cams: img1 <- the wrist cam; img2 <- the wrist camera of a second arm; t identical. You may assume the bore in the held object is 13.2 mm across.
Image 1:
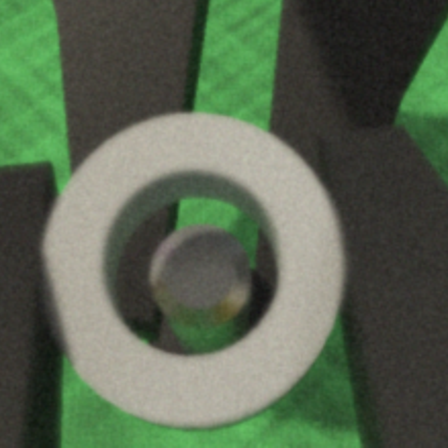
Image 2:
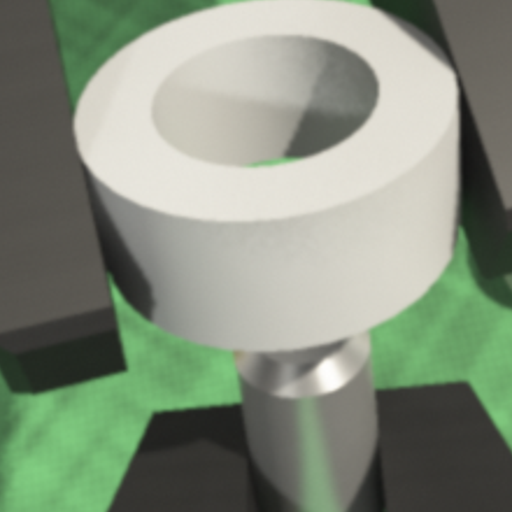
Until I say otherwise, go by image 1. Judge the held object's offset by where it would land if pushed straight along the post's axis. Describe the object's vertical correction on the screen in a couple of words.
Move it up
